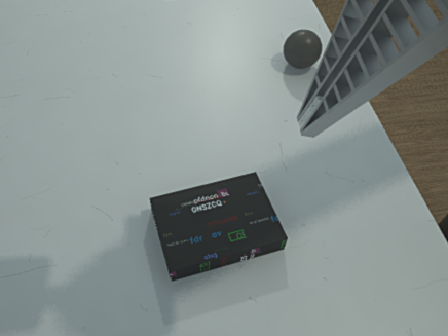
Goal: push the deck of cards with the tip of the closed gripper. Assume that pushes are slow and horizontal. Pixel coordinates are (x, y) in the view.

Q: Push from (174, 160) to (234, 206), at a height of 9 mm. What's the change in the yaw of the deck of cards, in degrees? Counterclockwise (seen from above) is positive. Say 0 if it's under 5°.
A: -32
